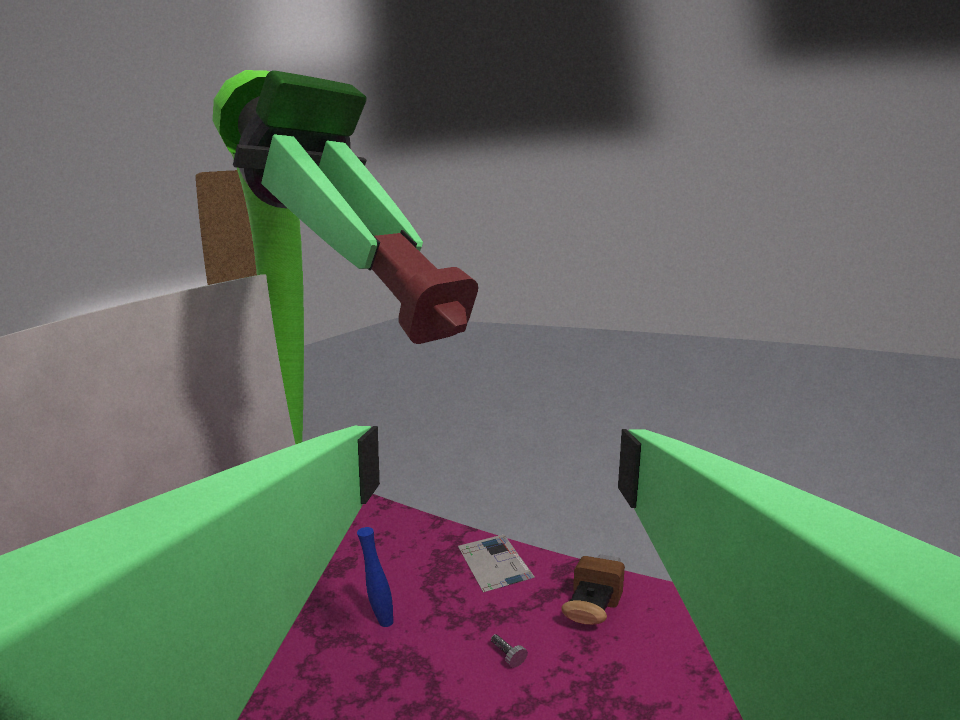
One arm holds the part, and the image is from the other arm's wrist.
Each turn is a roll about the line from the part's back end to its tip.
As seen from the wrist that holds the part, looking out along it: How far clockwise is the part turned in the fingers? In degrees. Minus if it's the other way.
9

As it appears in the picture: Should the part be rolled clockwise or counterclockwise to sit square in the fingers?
clockwise
